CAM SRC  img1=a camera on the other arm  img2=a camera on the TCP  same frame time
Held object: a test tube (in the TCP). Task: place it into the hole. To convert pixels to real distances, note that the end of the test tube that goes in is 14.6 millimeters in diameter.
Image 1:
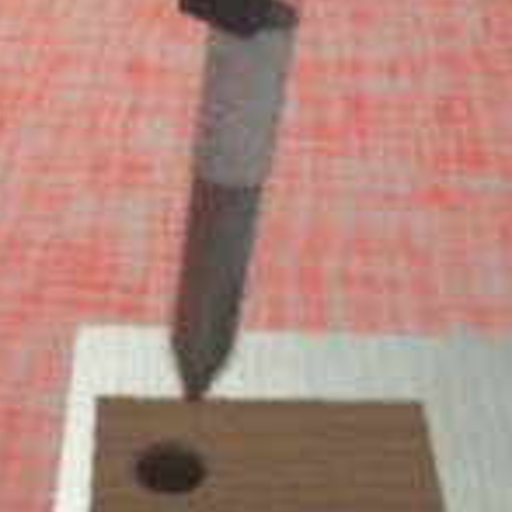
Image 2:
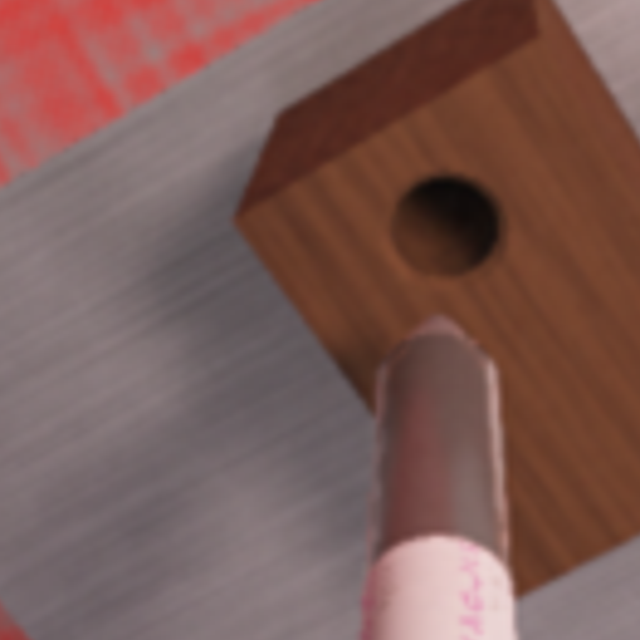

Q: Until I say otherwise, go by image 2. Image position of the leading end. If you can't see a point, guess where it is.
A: (437, 326)
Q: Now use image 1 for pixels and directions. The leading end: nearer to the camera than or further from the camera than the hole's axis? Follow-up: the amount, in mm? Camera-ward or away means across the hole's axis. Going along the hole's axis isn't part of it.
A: Nearer, 3 mm
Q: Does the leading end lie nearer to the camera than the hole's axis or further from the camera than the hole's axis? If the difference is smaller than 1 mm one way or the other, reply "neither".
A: Nearer
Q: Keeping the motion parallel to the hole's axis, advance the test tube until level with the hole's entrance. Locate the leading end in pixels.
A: (188, 477)
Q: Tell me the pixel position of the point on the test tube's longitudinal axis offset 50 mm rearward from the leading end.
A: (230, 164)
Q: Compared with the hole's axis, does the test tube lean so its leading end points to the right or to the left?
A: Left
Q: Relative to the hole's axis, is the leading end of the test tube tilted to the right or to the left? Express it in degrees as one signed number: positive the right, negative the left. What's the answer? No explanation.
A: -5
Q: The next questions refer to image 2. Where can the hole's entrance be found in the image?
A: (444, 231)
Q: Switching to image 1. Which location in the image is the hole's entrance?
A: (170, 467)
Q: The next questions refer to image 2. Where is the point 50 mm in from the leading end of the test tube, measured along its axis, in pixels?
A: (437, 596)
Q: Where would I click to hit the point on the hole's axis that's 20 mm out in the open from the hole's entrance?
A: (440, 293)
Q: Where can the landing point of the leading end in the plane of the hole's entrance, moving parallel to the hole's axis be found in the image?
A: (441, 264)
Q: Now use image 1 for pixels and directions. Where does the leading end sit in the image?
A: (192, 401)
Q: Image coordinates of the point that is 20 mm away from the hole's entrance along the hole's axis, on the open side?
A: (173, 390)
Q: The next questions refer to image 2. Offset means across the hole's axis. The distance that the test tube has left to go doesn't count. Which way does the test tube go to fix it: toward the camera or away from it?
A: Toward the camera, 5 mm.
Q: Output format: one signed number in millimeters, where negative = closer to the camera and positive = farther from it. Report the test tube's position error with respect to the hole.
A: 5
